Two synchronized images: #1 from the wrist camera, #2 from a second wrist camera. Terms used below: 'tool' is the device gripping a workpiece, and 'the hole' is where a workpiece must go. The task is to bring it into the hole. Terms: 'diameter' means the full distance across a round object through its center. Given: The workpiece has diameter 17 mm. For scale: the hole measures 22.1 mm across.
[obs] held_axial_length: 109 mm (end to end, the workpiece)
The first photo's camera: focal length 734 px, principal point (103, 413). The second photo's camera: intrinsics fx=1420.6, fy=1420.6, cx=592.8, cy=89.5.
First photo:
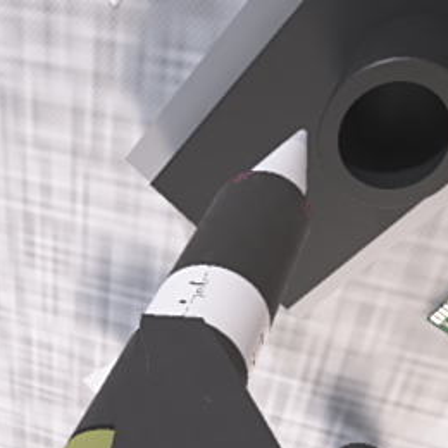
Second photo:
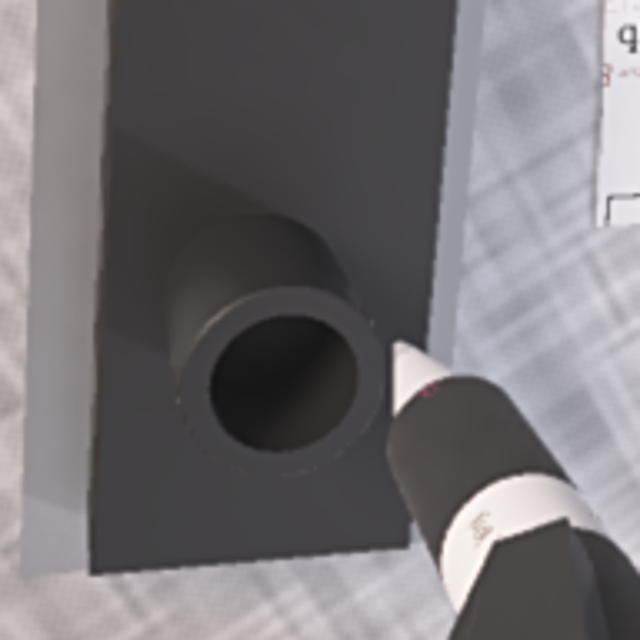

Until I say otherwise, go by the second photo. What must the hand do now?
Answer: Swing the workpiece's back end 4° to the far side, pivoting on its leading end. Shift the workpiece 17.2 mm left. Then slide it straight in.
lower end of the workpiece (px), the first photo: (302, 133)
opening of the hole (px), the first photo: (393, 137)
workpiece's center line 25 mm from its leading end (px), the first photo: (274, 190)
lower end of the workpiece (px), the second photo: (400, 347)
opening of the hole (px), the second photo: (285, 384)
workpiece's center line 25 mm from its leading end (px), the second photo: (437, 410)
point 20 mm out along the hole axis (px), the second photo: (306, 443)
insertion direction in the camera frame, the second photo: [-0.34, -0.22, 0.91]
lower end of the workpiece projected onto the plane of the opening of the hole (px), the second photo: (387, 325)
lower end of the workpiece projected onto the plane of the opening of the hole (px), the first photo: (310, 119)
